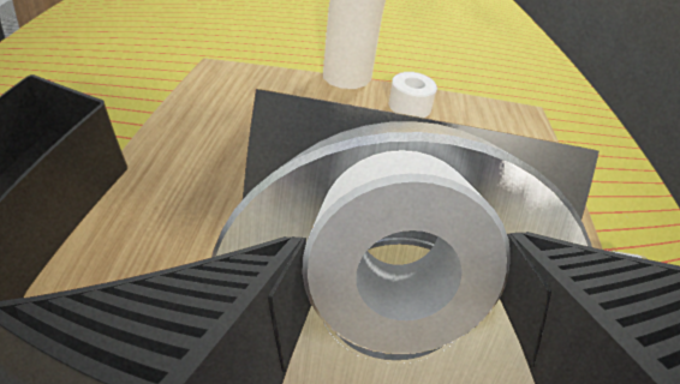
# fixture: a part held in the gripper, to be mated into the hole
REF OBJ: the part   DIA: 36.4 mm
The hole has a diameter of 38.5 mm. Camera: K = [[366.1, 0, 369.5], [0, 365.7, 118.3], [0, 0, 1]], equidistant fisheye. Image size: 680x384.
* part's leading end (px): [399, 229]
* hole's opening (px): [397, 308]
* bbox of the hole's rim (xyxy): [325, 244, 469, 360]
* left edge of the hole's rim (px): [325, 308]
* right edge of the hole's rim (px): [469, 303]
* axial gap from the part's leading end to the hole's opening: 6 mm
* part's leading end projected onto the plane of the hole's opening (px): [399, 221]

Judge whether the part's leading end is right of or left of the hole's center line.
right

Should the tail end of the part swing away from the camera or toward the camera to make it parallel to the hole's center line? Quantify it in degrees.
0 degrees

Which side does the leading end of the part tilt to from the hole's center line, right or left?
left

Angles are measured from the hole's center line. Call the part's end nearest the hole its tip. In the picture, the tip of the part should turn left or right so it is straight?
right

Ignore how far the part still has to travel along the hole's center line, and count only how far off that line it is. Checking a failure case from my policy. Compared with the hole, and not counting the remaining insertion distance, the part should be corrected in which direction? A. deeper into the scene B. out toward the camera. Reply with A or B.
A

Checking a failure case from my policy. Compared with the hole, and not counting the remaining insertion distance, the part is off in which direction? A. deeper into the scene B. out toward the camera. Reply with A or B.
B
